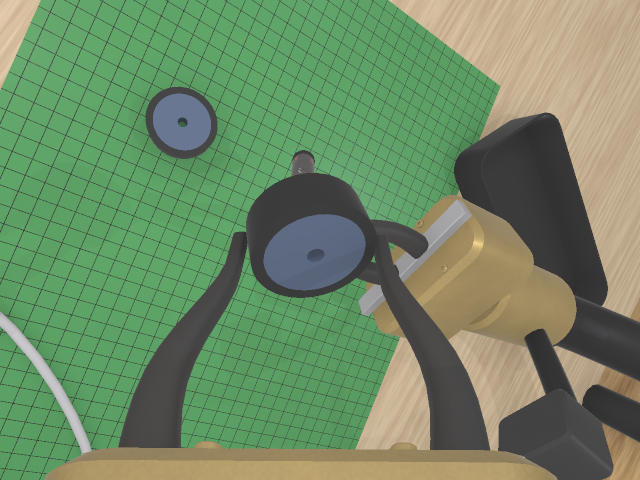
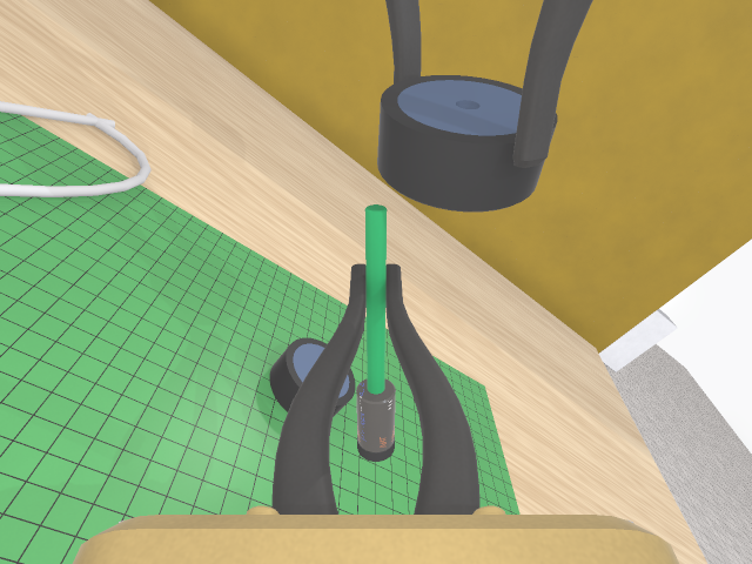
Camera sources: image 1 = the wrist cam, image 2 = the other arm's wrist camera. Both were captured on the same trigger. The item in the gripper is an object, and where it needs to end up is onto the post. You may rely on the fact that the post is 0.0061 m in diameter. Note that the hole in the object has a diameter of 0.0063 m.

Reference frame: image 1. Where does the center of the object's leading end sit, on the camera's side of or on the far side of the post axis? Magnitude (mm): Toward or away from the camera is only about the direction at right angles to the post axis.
Camera's side, 25 mm
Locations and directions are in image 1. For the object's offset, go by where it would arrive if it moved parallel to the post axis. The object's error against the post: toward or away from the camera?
Toward
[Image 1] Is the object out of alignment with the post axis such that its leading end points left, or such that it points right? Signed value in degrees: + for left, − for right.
13
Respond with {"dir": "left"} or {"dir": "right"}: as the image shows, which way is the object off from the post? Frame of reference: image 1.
{"dir": "right"}
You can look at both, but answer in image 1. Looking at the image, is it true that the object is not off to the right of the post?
No
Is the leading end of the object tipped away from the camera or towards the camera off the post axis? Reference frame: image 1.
Towards
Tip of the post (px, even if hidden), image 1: (297, 257)
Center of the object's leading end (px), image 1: (305, 222)
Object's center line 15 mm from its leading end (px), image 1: (313, 248)
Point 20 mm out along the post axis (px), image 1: (296, 289)
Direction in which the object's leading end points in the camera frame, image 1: [-0.23, -0.66, 0.71]
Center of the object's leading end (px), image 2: (455, 169)
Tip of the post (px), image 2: (376, 207)
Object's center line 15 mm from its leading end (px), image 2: (465, 118)
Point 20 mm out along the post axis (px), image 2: (376, 133)
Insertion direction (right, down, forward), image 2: [0.00, 0.88, 0.48]
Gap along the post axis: 8 mm
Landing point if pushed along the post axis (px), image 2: (453, 196)
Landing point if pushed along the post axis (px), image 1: (305, 210)
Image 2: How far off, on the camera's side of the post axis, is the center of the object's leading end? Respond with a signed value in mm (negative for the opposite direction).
-12
